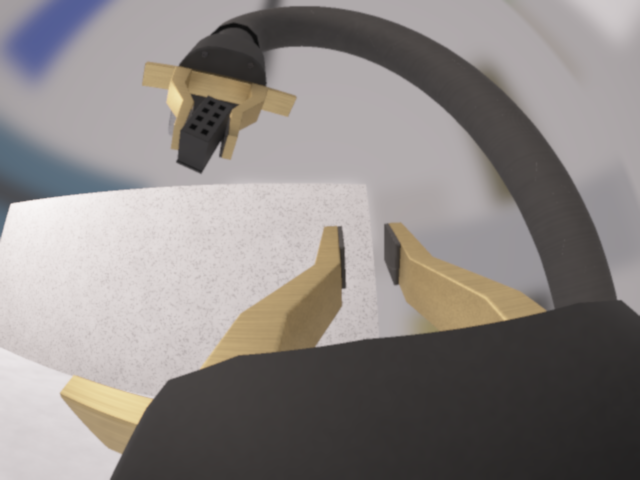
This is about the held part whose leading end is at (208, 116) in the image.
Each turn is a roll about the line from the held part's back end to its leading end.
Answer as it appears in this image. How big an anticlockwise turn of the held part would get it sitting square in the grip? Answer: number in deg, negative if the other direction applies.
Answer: 16.6
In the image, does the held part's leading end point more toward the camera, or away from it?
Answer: Toward
